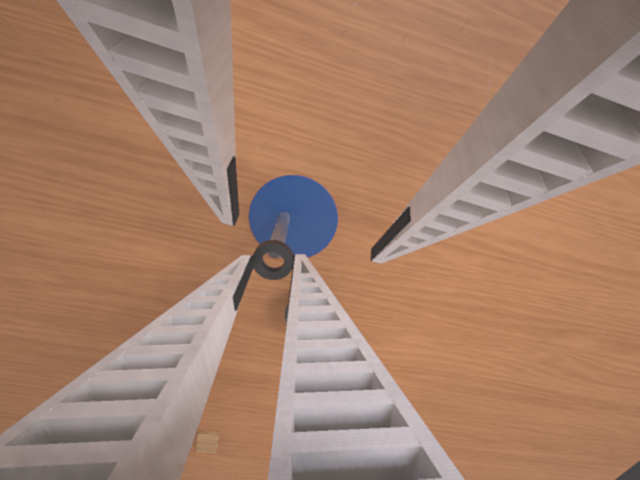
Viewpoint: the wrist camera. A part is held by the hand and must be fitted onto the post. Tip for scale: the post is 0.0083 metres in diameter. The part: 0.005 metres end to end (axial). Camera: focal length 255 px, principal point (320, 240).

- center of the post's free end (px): (274, 252)
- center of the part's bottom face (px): (274, 257)
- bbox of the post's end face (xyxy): [269, 248, 280, 257]
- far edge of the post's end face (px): (273, 257)
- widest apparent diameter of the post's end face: 11 px
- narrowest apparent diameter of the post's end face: 10 px
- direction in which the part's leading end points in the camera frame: [-0.02, -0.40, 0.92]
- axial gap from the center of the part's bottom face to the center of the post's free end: 5.7 mm
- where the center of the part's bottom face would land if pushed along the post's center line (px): (275, 252)
